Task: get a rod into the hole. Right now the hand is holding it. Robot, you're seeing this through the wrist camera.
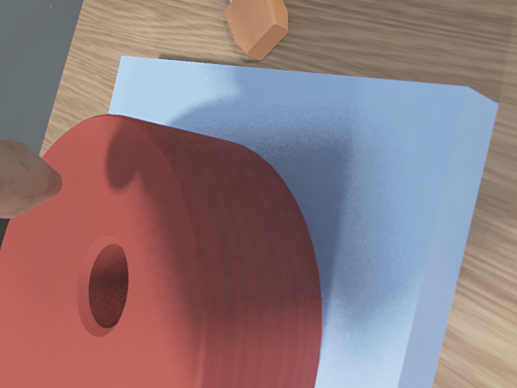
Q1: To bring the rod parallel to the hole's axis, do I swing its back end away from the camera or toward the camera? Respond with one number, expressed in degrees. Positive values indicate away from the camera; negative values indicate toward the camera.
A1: 16
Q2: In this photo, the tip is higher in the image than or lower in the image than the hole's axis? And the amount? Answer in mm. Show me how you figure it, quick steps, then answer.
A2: Tip at (53, 183), hole at (101, 285)
Gap along the axis ≈ 12.0 mm
Pushed straight in, it lands at (110, 191)
Its miss has a component of 95.1 px up in the image
Scale that way ≈ 4.56 px/mm
Offset = 95.1 / 4.56 = 20.9 mm
Final answer: higher, 20.9 mm
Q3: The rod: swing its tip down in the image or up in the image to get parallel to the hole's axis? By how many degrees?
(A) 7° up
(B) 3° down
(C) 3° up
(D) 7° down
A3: B
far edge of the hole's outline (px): (81, 282)
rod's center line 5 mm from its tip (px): (30, 181)
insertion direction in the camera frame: [0.59, 0.13, 0.80]
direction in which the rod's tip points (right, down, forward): [0.35, 0.08, 0.93]
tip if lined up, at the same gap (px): (42, 285)
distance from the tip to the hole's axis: 20.9 mm
